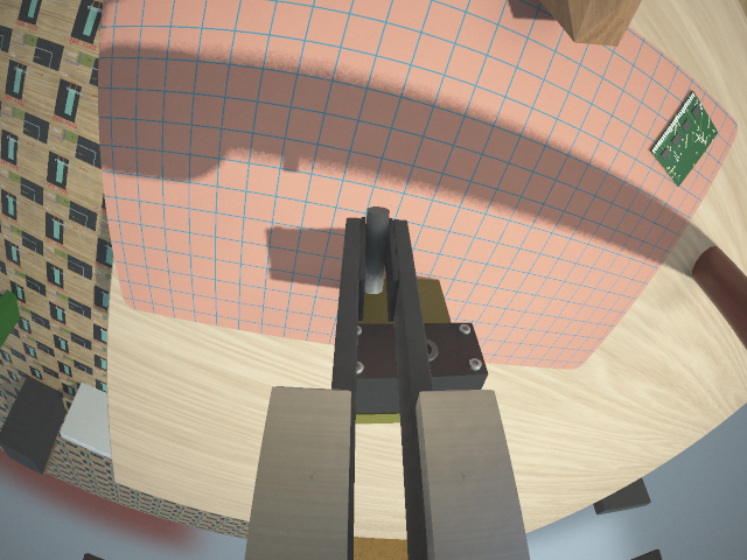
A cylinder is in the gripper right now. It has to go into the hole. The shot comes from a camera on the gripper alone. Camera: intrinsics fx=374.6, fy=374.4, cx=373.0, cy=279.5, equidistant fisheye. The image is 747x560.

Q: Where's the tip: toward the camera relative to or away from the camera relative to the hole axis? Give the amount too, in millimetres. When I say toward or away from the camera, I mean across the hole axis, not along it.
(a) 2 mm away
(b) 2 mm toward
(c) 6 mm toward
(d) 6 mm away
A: c
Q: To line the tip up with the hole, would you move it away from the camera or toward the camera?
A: away
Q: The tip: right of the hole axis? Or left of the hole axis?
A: left
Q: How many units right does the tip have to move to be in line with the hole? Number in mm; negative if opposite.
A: 25
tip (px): (372, 288)
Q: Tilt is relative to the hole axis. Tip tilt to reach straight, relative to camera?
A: 9.4° away from the camera.
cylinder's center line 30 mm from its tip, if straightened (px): (377, 220)
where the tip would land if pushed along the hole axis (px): (368, 351)
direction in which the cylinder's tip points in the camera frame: [-0.06, 0.87, 0.50]
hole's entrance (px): (423, 348)
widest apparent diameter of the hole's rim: 17 px
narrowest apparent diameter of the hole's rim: 13 px
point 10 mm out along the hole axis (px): (426, 334)
